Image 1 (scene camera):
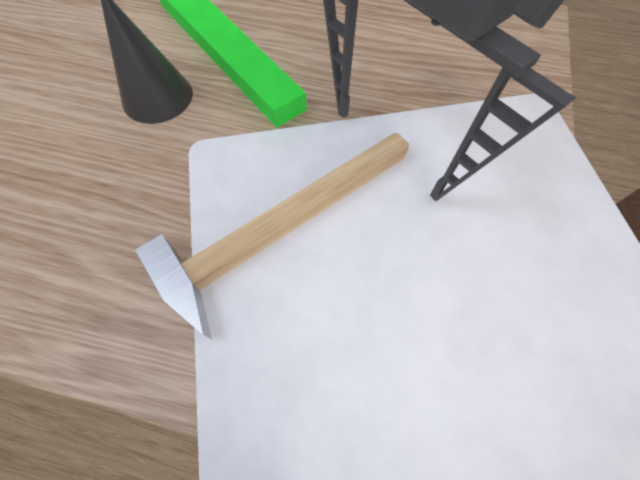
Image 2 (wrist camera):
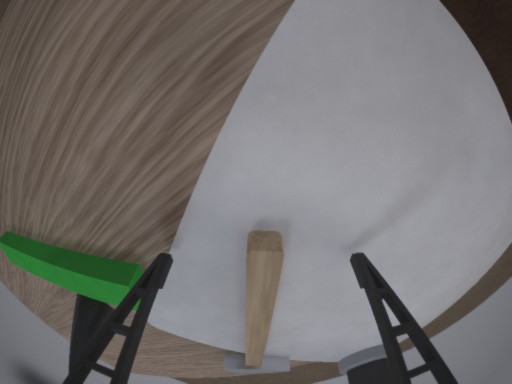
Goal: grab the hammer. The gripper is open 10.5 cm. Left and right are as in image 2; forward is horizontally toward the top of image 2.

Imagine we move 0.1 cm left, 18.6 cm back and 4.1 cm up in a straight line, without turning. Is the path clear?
Yes.
